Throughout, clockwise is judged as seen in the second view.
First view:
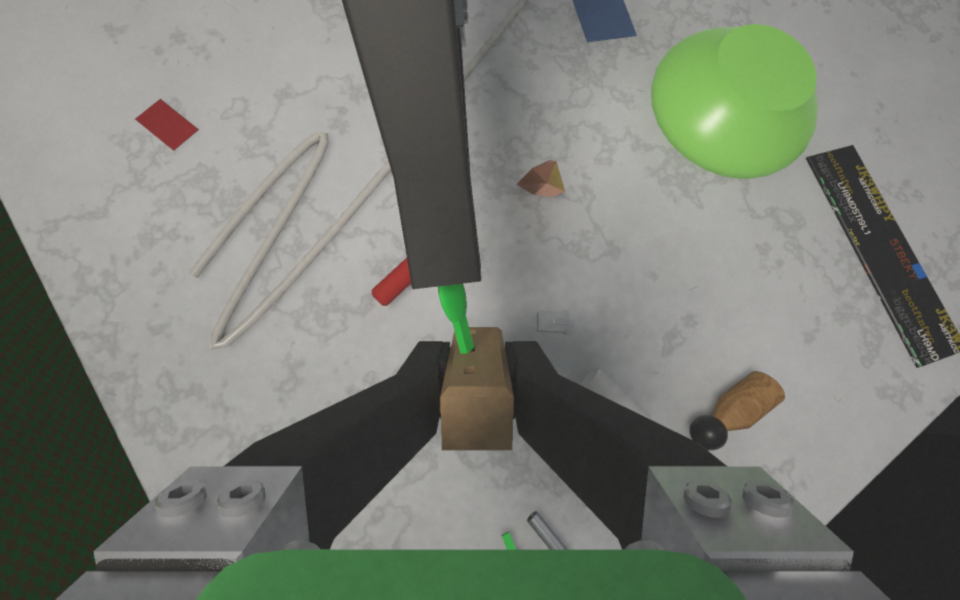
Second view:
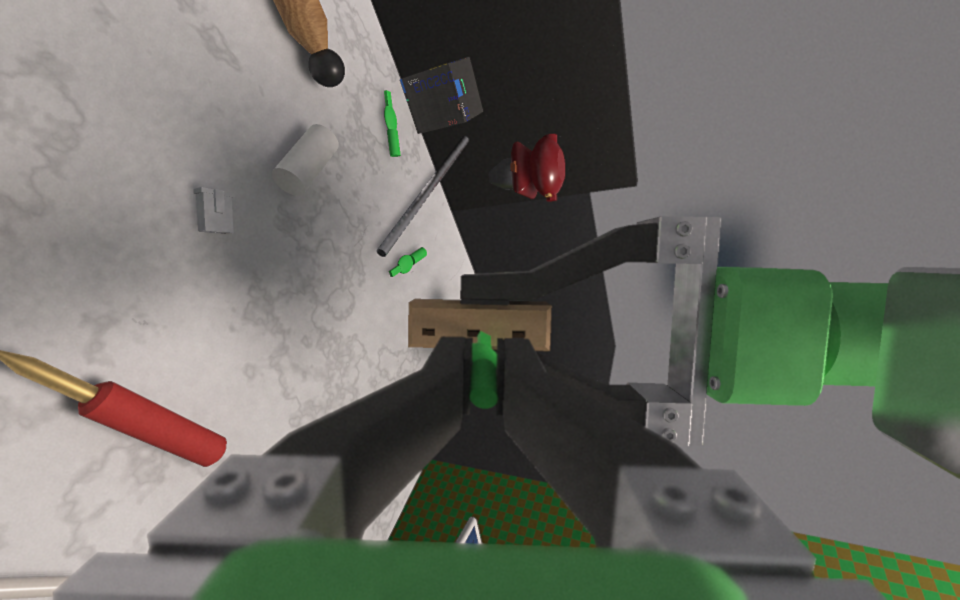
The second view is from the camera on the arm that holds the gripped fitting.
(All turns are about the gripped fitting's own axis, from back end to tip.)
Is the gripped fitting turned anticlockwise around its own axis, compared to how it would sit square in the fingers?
No
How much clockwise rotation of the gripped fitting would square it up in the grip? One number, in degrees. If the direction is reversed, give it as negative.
-28
